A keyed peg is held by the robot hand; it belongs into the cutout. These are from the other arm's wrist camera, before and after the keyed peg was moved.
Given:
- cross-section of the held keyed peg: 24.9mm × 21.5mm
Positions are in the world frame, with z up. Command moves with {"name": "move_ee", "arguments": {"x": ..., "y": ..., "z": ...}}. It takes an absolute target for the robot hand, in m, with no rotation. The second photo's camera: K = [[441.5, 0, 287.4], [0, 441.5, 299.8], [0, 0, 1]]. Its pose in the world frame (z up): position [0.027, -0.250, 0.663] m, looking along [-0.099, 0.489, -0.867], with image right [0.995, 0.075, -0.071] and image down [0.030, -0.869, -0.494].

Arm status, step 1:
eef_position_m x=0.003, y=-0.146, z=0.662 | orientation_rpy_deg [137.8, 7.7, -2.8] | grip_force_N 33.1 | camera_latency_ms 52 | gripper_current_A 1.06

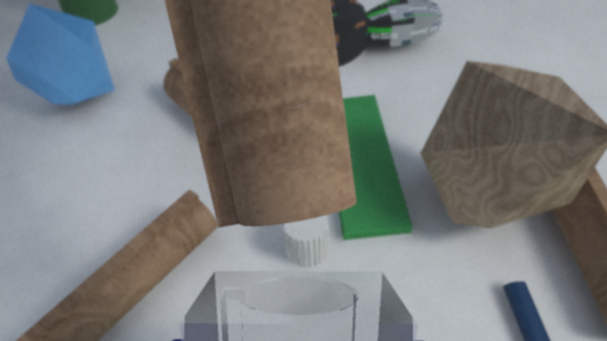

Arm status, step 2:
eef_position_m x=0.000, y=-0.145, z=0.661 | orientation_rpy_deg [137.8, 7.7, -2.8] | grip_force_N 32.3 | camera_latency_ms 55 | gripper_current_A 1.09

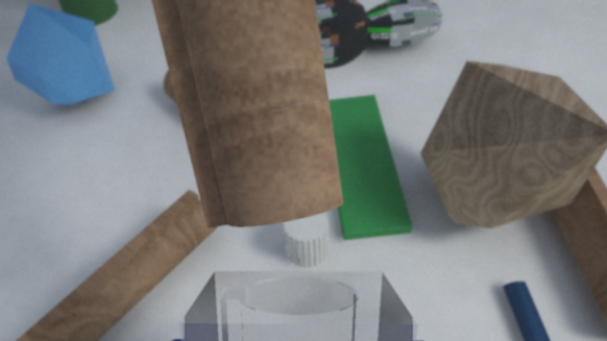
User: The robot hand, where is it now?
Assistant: x=0.000, y=-0.145, z=0.661
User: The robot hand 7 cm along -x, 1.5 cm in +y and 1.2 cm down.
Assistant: {"name": "move_ee", "arguments": {"x": -0.070, "y": -0.130, "z": 0.649}}
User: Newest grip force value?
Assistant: 32.3 N
